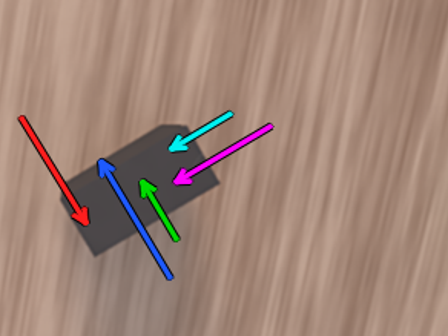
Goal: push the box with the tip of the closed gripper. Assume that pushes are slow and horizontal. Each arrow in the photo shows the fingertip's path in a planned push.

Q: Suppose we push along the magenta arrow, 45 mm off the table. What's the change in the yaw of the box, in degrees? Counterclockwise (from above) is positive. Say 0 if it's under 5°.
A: -17
